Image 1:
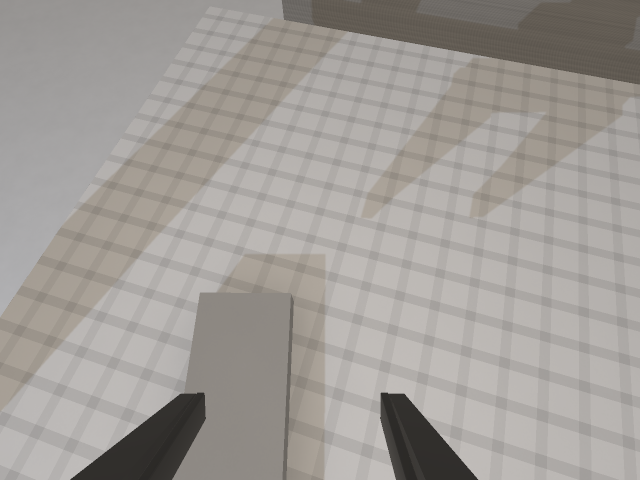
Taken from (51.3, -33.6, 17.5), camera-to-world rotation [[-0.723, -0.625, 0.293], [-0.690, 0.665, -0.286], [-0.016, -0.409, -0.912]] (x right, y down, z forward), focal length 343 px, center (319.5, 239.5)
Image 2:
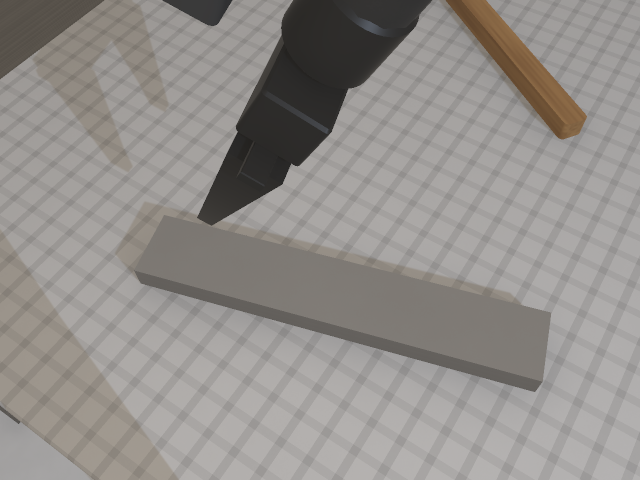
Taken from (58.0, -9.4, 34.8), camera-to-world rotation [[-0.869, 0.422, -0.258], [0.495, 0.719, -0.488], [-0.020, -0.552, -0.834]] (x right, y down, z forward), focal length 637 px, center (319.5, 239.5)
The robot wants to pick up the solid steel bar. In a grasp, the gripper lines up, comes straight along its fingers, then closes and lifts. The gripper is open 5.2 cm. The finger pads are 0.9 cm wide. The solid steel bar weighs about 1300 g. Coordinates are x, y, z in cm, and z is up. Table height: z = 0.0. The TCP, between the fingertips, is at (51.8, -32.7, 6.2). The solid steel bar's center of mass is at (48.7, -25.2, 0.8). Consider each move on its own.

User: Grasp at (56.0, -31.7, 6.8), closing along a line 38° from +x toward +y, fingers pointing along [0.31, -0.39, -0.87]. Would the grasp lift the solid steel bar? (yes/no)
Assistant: no

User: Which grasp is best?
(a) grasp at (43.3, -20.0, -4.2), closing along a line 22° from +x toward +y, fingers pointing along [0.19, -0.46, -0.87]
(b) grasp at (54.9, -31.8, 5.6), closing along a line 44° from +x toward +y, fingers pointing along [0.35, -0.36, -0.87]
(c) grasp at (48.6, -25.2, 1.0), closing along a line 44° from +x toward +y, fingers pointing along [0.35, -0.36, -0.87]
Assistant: (c)

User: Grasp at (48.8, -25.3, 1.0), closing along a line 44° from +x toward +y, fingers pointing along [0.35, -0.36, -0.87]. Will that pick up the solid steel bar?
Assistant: Yes.

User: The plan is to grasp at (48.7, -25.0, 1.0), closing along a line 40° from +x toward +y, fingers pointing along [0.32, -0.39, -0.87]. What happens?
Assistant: It's held firmly, and lifts cleanly.

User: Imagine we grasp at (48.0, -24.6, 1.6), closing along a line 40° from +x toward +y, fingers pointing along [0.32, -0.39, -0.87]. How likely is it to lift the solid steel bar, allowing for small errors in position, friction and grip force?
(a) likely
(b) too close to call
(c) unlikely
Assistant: b

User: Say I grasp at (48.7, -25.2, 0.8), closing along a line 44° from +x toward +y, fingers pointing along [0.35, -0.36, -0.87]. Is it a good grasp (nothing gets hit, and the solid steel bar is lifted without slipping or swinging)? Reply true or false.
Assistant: true
